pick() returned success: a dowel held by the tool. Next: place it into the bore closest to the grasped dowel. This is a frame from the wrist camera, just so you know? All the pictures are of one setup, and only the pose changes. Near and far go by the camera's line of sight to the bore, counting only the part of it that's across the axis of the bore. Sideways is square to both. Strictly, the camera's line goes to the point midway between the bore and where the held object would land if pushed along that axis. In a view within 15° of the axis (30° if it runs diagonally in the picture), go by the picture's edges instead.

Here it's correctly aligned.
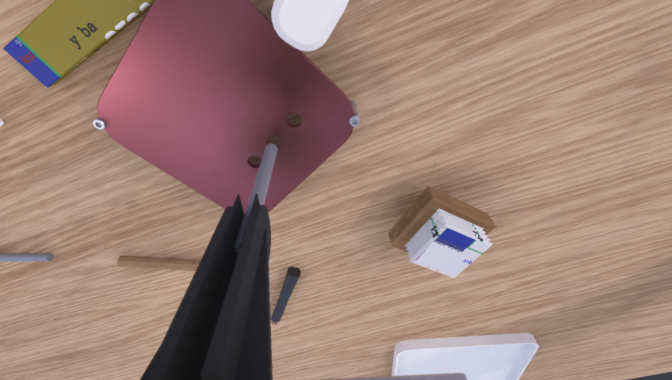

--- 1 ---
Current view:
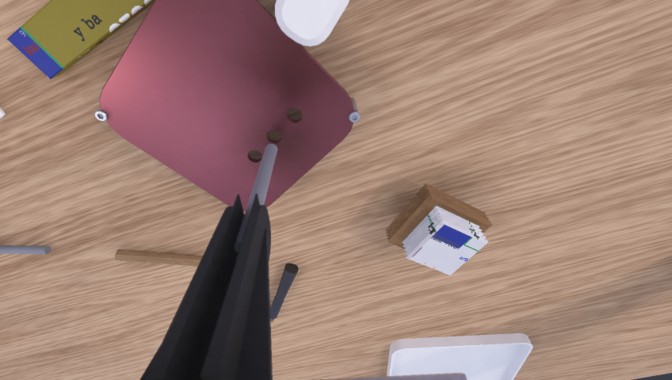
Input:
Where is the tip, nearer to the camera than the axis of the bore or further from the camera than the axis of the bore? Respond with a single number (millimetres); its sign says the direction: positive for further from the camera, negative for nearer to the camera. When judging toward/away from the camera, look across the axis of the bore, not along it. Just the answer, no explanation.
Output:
1
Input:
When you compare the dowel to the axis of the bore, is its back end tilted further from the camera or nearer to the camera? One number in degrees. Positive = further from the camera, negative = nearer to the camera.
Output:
0
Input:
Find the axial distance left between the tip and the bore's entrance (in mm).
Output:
11 mm

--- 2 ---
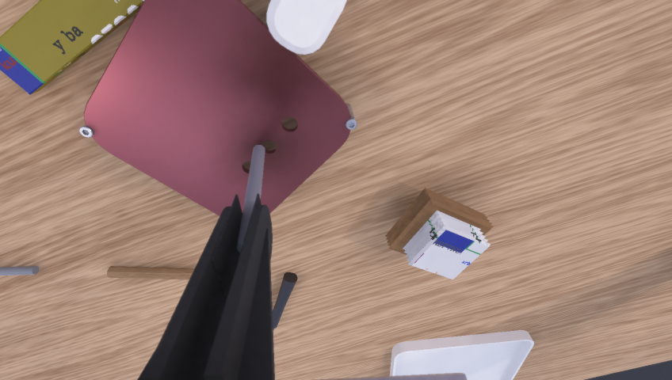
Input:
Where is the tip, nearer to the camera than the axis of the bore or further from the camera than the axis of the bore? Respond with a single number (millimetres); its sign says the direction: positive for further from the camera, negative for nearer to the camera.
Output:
2
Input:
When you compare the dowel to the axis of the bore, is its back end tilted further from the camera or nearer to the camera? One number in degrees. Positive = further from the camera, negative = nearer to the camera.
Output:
-2
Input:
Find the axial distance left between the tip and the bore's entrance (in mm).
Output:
3 mm

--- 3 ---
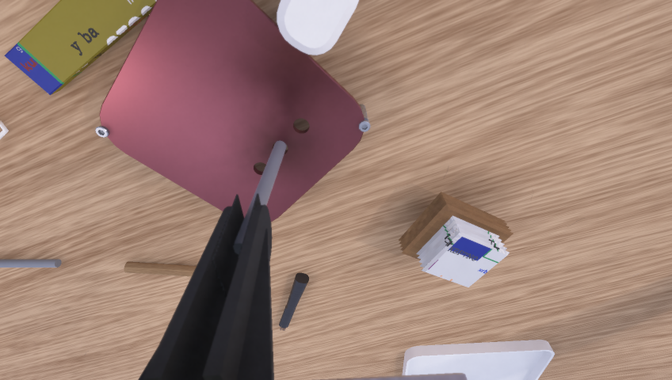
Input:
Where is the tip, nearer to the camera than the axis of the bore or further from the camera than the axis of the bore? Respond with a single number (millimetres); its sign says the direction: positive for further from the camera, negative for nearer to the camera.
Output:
-2
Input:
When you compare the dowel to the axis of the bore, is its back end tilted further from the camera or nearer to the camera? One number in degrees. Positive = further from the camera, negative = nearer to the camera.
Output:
2
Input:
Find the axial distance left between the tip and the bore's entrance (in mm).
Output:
0 mm

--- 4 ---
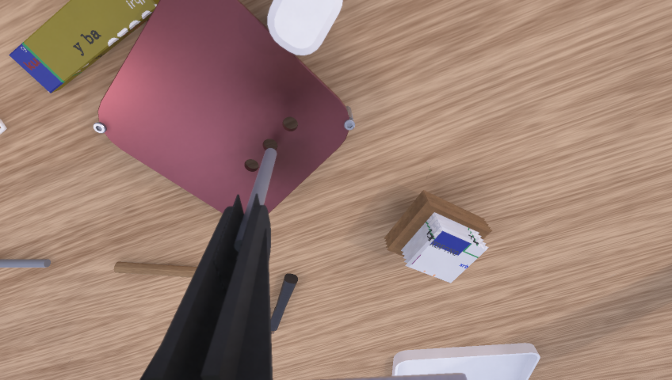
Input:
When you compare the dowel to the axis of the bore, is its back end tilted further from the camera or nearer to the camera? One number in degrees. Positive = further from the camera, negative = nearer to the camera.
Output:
-1
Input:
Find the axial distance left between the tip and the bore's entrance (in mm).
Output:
9 mm
